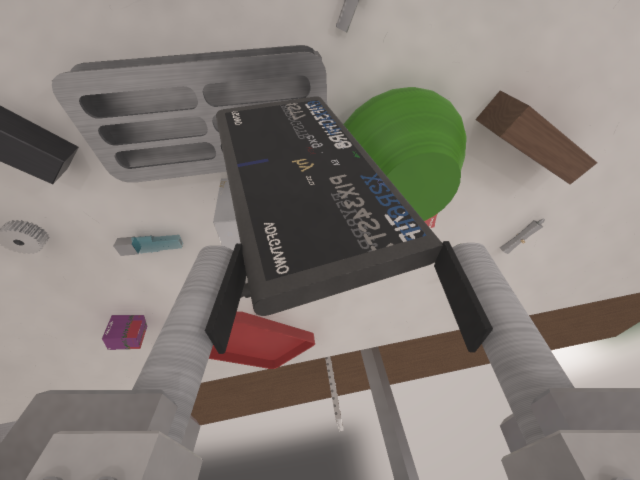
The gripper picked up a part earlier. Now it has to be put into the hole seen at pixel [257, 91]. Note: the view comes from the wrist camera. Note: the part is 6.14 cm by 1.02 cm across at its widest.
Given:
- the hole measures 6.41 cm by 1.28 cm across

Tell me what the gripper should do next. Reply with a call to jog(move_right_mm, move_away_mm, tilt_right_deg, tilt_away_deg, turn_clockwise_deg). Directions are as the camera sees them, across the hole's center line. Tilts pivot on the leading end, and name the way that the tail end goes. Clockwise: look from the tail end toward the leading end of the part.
jog(-7.8, -4.2, -10, -2, -2)
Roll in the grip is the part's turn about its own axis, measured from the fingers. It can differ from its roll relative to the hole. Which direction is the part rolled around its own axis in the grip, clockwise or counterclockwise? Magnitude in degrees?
Clockwise, 1°
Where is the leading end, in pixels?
(272, 111)
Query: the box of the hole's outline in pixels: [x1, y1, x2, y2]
[202, 75, 310, 106]
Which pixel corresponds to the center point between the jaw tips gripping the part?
(341, 254)
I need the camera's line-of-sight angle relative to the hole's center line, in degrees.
17°
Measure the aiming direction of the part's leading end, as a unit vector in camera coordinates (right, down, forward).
[-0.33, -0.71, 0.62]
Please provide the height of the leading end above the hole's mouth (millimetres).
20 mm
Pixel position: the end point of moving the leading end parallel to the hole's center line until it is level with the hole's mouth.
(271, 99)
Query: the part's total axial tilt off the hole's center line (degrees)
10°
